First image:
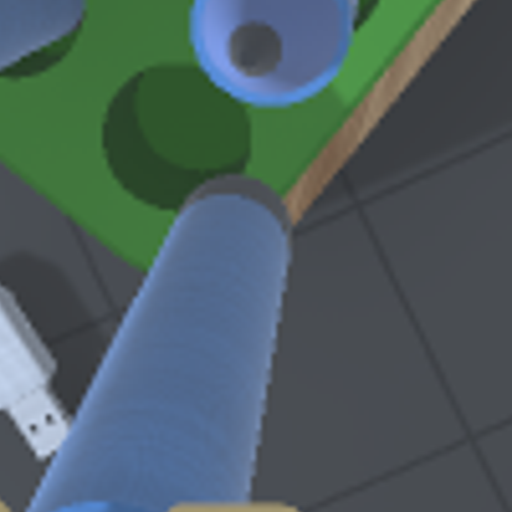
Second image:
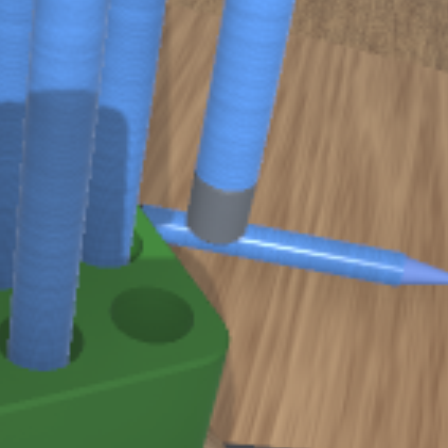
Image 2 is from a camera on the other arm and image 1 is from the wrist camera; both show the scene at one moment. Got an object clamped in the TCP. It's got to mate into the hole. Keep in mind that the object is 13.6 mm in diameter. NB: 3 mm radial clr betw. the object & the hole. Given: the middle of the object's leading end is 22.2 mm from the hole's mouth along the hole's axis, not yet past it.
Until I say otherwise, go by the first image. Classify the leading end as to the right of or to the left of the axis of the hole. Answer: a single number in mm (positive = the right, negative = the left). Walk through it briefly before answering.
Leading end at (235, 229), hole at (176, 137)
Gap along the axis ≈ 22.2 mm
Pushed straight in, it lands at (248, 197)
Its miss has a component of 70.8 px to the right
Scale that way ≈ 7.71 px/mm
Offset = 70.8 / 7.71 = 9.2 mm
Answer: 9.2
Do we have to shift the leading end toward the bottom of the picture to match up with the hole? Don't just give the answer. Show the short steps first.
Leading end at (235, 229), hole at (176, 137)
Gap along the axis ≈ 22.2 mm
Pushed straight in, it lands at (248, 197)
Its miss has a component of 59.4 px toward the bottom of the picture
Scale that way ≈ 7.61 px/mm
Offset = 59.4 / 7.61 = 7.8 mm
Answer: no
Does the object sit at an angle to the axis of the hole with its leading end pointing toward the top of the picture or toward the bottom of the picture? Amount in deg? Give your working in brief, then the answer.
Leading end at (235, 229)
50 mm back along its center line: (202, 329)
If it were straight, that would be at (195, 328)
The difference has a component of 0.6 px toward the bottom of the picture
At about 10.4 px/mm, that's 0.6 / 10.4 = 0.1 mm
Its tail end leans asin(0.1 / 50) = 0° that way
Answer: 0 deg
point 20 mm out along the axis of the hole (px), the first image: (159, 160)
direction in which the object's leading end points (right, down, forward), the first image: [-0.01, 0.04, 1.00]
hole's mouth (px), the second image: (152, 314)
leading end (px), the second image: (215, 228)
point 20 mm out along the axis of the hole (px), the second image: (164, 245)
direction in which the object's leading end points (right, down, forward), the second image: [-0.07, 0.81, 0.59]
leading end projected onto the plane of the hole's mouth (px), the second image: (199, 305)
